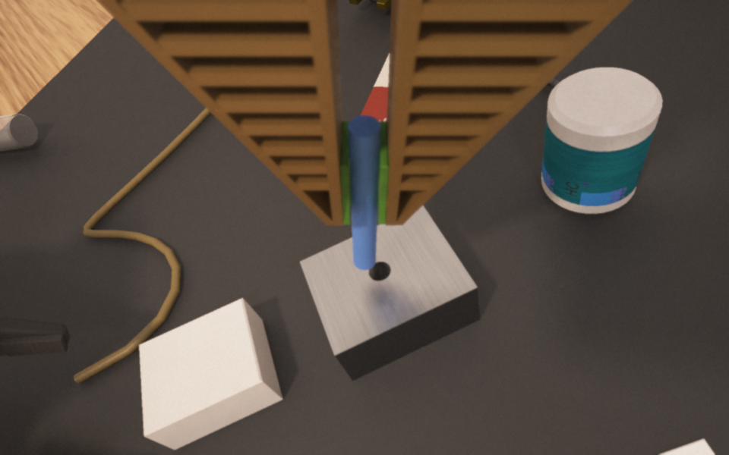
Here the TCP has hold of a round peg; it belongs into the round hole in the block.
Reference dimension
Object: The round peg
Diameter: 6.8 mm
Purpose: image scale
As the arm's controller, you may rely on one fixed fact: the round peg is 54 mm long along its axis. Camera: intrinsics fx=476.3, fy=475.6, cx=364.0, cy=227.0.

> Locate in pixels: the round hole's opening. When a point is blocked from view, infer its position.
[379, 271]
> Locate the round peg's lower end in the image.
[364, 260]
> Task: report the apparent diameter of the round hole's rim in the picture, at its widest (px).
23 px
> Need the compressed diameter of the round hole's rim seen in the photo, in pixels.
19 px
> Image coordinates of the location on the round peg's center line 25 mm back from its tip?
[364, 209]
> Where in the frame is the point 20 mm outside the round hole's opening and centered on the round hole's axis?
[365, 234]
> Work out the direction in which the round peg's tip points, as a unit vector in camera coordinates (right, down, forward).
[0.00, 0.58, 0.81]
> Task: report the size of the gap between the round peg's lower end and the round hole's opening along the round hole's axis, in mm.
10.2 mm
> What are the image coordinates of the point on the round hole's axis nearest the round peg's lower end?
[372, 253]
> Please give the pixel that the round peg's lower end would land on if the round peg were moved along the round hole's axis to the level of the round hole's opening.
[371, 277]
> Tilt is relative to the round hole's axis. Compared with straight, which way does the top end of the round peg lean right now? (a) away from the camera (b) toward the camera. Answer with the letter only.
b
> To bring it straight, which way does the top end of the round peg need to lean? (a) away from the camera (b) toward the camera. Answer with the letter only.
a
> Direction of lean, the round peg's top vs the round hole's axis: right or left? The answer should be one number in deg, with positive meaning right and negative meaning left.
12
